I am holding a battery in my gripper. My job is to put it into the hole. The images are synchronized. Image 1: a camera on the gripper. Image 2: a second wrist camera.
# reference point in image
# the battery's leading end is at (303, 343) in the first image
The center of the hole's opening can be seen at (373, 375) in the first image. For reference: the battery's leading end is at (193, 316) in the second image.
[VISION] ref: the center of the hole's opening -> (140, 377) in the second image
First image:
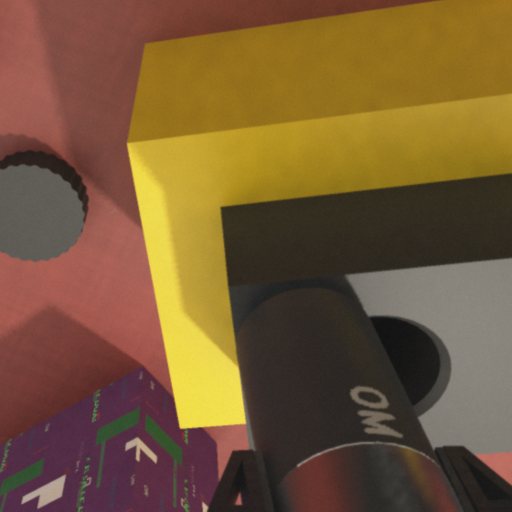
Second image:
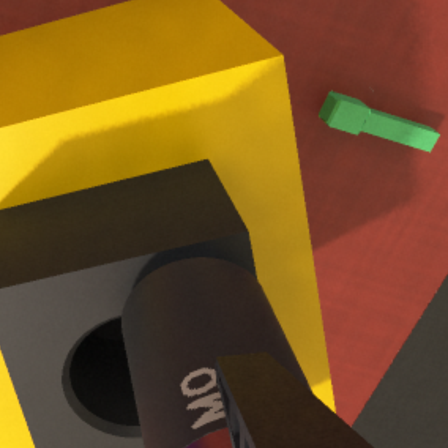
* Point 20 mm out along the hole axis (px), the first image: (394, 437)
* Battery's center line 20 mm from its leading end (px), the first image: (324, 403)
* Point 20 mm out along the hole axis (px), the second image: (152, 439)
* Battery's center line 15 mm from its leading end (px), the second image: (209, 363)
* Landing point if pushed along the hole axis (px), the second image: (190, 307)
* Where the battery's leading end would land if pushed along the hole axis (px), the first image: (301, 333)
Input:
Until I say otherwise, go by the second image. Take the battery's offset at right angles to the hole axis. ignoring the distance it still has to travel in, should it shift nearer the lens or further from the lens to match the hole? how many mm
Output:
further from the lens, 17 mm
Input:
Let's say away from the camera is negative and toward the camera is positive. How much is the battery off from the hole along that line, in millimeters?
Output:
+17 mm
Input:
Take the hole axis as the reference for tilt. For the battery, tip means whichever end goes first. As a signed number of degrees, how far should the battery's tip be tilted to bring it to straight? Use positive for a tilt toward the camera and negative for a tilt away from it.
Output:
-3.7°
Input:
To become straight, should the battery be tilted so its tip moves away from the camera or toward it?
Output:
It should be tilted so its tip moves away from the camera.
